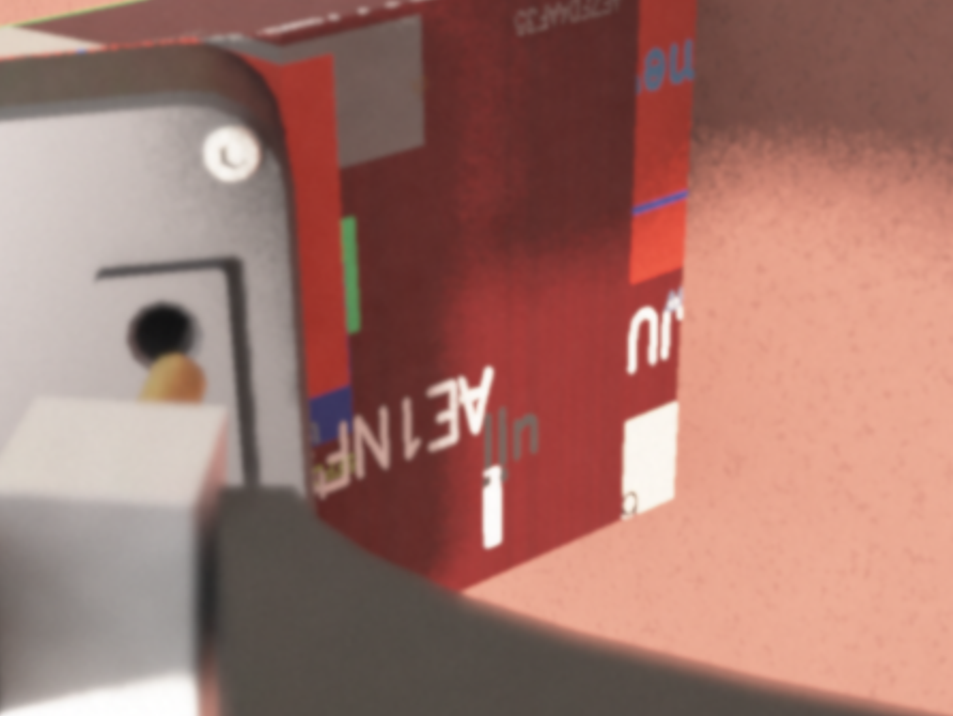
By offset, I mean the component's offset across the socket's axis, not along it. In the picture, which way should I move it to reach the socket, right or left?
left
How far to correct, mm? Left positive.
1 mm
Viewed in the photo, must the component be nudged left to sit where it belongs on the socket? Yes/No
Yes
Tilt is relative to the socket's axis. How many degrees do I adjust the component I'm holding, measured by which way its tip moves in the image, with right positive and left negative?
-8°
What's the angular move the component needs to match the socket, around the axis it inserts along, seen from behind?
5 degrees counterclockwise
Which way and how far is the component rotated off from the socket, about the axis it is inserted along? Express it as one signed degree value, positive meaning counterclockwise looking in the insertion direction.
-5°
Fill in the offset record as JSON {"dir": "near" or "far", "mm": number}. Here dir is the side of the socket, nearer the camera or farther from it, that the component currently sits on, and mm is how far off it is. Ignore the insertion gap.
{"dir": "near", "mm": 4}
